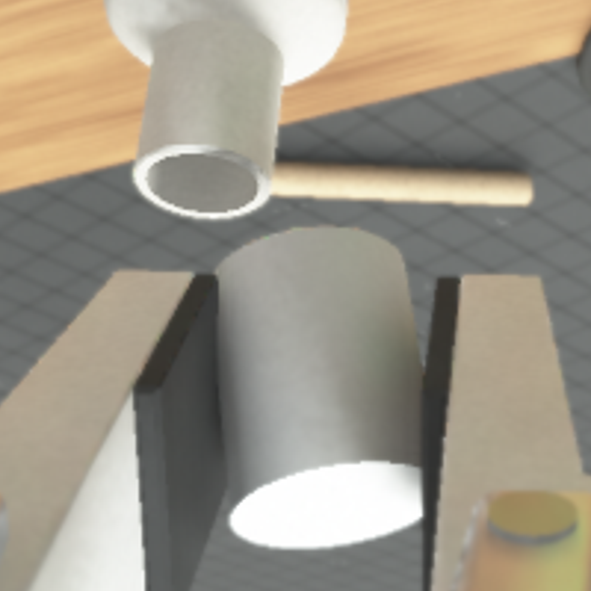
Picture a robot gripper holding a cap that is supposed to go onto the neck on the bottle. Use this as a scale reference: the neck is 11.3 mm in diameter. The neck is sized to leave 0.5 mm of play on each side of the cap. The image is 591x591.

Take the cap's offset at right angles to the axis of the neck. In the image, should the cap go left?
Yes
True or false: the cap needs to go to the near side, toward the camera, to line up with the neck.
False
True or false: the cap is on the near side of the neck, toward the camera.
True
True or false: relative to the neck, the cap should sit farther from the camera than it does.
True
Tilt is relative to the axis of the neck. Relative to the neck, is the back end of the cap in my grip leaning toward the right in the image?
Yes
